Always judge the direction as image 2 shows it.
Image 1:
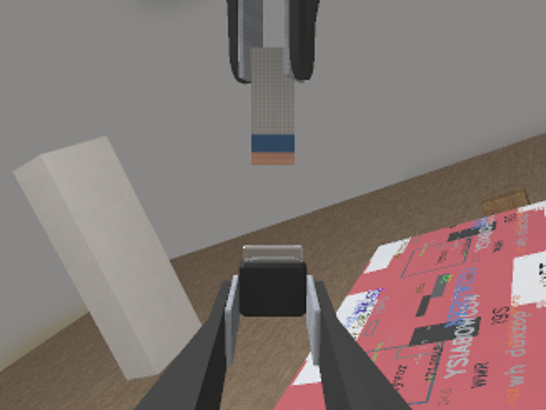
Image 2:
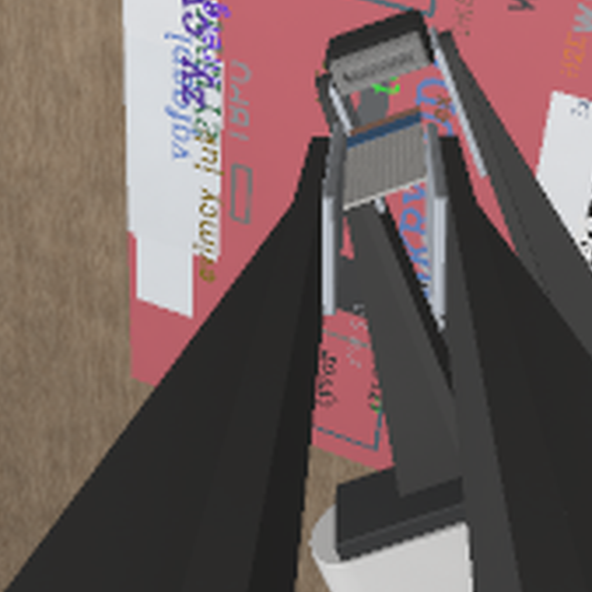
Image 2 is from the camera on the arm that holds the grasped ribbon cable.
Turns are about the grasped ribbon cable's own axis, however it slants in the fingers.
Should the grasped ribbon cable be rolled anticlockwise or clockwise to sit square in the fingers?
clockwise
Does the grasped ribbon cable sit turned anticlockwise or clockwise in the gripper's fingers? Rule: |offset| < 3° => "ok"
anticlockwise
